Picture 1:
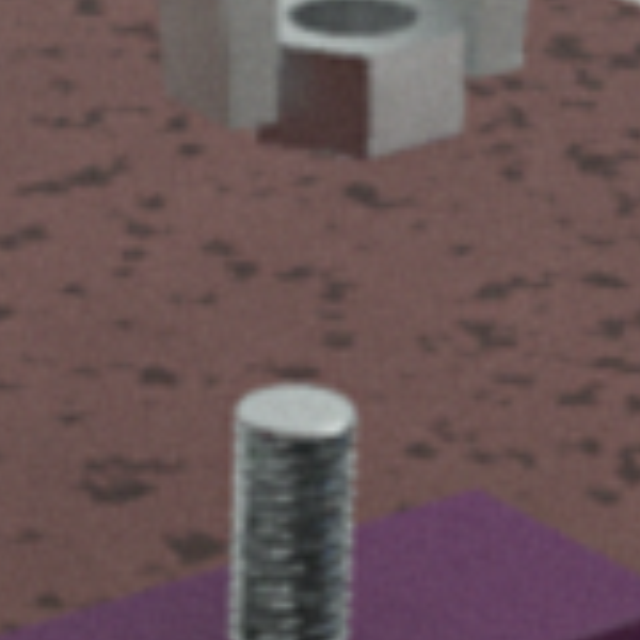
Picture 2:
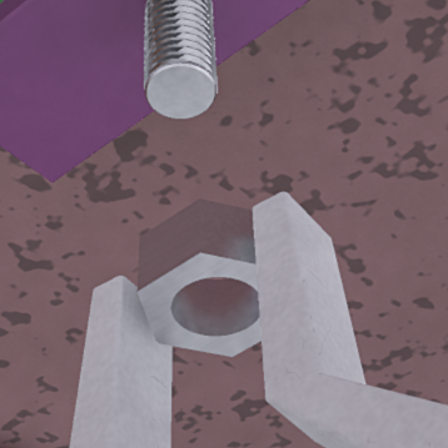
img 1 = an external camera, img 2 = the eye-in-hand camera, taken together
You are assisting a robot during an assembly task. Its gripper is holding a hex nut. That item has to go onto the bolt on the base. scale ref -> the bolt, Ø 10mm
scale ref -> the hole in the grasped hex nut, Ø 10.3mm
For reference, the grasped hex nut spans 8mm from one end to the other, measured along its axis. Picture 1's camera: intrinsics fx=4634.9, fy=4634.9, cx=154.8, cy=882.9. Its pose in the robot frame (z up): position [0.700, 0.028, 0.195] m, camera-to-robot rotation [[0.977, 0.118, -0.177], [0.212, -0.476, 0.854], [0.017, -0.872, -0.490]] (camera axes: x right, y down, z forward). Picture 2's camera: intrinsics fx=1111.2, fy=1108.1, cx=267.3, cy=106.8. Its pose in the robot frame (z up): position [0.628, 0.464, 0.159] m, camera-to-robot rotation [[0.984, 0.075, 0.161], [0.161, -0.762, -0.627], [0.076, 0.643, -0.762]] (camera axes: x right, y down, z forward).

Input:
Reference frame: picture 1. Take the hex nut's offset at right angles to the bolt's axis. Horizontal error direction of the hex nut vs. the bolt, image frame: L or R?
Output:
R
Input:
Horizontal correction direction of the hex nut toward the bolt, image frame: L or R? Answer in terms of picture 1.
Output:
L
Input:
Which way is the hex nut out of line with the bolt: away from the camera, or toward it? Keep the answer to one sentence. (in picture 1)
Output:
It is out of line toward the camera.
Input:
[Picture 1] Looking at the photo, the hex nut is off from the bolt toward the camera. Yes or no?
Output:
Yes
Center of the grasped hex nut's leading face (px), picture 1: [350, 120]
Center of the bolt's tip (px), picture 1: [296, 408]
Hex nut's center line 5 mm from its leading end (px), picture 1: [351, 59]
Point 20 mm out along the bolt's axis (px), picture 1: [304, 176]
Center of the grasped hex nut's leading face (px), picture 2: [215, 250]
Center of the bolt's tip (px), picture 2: [180, 92]
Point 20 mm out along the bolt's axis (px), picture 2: [183, 198]
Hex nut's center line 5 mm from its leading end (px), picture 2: [216, 283]
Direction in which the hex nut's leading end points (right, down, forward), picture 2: [-0.06, -0.65, 0.76]
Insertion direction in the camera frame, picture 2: [-0.08, -0.64, 0.76]
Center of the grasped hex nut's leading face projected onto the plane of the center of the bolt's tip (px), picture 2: [207, 109]
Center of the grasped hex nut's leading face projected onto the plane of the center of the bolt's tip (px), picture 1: [338, 425]
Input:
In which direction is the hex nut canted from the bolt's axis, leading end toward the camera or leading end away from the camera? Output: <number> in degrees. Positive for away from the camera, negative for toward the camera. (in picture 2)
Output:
0
